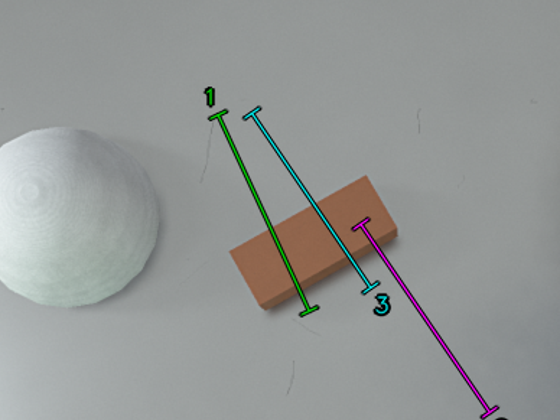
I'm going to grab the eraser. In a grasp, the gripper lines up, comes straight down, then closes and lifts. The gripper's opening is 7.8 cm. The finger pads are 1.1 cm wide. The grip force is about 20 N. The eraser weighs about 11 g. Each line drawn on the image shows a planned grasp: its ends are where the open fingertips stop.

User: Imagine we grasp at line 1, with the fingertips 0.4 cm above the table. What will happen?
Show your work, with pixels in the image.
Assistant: Open fingertips: (218, 115) and (309, 311)
Way in: clear.
The fingers overlap it by 0.8 cm from their tips.
Width at the pads: 2.4 cm
Once gripped, the pads press on it head-on.
Weight: about 11 g
Center of mass: (315, 243), 1.2 cm horizontally from the middle of where it's gripped
The pads can hold that.
Answer: It's held firmly, and lifts cleanly.
